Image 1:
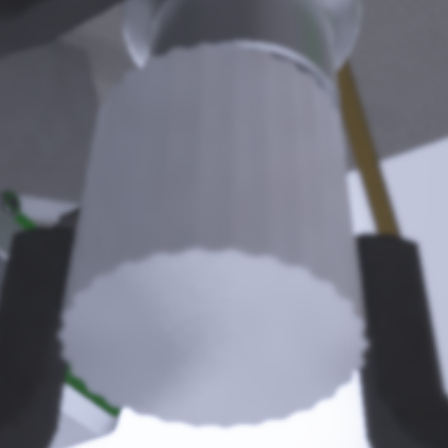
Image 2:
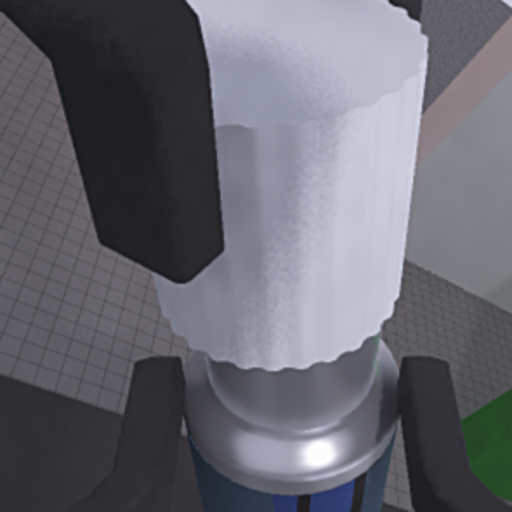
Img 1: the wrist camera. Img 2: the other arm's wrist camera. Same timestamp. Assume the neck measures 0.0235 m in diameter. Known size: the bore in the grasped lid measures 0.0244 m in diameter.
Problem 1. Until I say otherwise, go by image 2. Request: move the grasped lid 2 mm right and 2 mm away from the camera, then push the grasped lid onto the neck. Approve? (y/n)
Yes. It's already straight, so go ahead.
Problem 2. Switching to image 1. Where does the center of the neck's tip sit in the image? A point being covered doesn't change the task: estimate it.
[240, 122]
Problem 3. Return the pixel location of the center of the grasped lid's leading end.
[218, 142]
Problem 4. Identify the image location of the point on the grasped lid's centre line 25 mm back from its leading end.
[213, 320]
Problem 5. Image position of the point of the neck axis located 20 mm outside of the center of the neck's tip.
[241, 255]
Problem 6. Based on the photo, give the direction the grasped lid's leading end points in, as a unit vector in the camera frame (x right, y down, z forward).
[0.04, -0.68, 0.74]
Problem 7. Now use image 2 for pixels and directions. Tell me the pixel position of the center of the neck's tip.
[291, 285]
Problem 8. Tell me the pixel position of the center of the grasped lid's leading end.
[278, 276]
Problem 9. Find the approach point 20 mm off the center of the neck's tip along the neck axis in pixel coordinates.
[291, 146]
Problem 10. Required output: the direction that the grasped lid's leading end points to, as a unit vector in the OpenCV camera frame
[0.03, 0.70, 0.71]
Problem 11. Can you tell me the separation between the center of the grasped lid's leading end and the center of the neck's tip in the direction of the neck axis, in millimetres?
4 mm
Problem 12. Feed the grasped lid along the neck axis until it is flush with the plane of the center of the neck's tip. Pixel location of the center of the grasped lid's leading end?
[279, 297]
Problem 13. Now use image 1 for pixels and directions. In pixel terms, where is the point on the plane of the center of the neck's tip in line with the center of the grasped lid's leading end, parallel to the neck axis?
[218, 121]
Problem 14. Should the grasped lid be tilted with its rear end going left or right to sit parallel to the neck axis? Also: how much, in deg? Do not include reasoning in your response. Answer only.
0°
